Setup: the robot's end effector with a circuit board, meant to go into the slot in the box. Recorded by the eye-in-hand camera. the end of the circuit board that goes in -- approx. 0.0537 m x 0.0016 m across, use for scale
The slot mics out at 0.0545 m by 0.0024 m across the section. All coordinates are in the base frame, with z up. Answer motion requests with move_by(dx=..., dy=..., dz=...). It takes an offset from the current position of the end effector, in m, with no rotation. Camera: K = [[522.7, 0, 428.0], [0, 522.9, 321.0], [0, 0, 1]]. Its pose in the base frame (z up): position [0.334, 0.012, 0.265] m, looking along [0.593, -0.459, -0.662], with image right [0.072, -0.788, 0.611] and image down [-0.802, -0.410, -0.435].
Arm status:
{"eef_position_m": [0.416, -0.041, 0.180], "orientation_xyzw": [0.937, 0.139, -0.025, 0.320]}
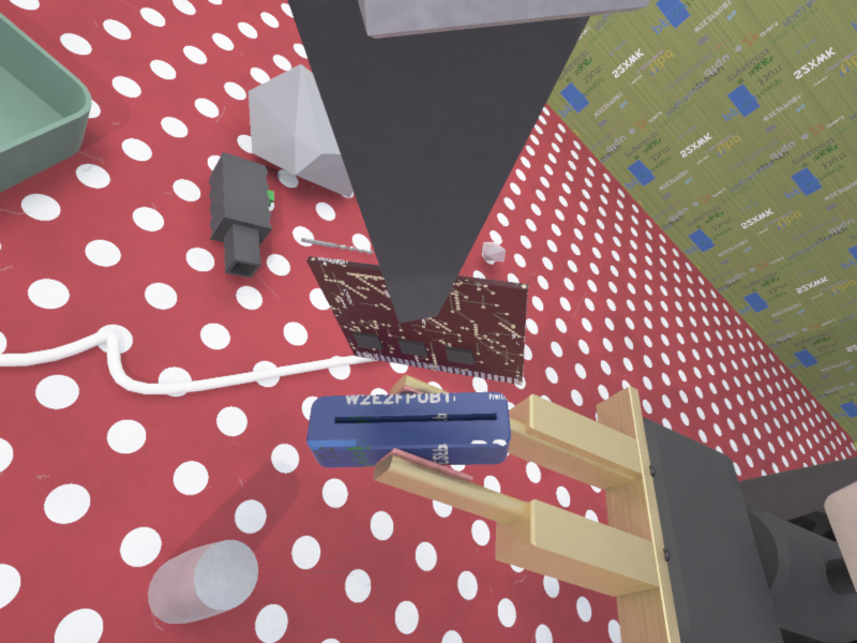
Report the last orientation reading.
[0.937, 0.139, -0.025, 0.320]
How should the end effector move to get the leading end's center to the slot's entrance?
move_by(dx=-0.007, dy=-0.008, dz=-0.021)
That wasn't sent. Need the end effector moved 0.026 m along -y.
move_by(dx=0.000, dy=-0.026, dz=0.000)
